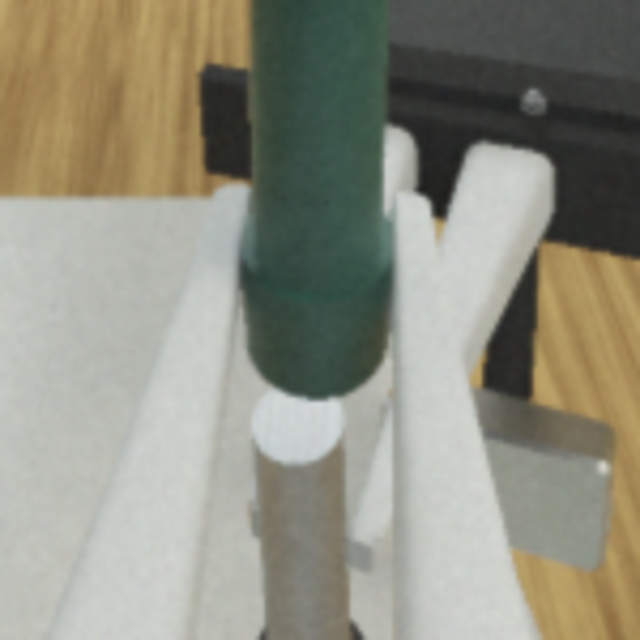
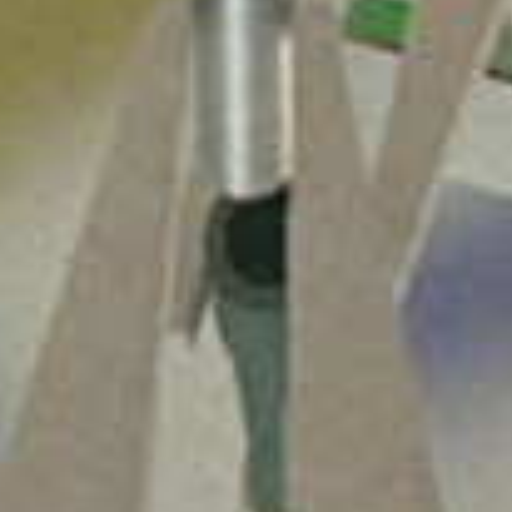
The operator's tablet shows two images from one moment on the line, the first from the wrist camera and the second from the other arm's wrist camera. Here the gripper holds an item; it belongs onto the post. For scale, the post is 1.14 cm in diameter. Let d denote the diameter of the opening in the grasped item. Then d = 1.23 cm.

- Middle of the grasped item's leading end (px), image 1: (317, 334)
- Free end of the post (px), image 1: (297, 420)
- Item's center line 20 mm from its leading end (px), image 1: (317, 210)
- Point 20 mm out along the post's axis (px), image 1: (290, 294)
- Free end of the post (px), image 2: (248, 149)
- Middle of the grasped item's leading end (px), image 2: (273, 234)
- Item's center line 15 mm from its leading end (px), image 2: (282, 302)
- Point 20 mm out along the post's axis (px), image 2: (250, 260)
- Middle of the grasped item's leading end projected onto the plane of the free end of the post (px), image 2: (273, 154)
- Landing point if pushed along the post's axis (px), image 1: (320, 423)
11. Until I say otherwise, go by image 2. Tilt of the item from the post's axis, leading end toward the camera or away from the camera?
Toward
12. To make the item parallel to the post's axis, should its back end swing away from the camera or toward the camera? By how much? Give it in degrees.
4° toward
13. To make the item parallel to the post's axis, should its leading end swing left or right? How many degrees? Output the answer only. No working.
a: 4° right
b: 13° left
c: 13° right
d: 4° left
a
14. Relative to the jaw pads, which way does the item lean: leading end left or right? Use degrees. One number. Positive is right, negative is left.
0
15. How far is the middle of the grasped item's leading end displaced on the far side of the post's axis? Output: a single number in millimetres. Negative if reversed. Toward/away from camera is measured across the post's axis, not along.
-0.6
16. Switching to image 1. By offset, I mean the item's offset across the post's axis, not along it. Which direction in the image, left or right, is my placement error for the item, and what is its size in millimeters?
Right, 2.9 mm
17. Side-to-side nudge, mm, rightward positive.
-2.9 mm
